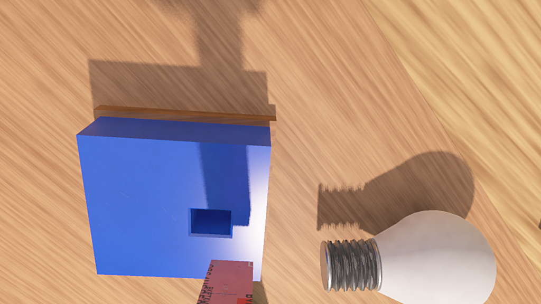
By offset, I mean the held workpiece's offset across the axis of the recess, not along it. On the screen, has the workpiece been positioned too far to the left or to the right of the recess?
It has been positioned too far to the right.
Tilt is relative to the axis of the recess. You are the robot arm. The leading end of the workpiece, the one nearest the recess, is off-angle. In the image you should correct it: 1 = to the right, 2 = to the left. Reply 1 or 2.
2
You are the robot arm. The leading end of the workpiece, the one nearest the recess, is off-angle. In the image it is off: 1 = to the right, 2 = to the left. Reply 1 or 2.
1
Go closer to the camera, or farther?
Closer.
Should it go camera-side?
Yes.
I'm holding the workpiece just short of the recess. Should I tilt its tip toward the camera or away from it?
Toward the camera.
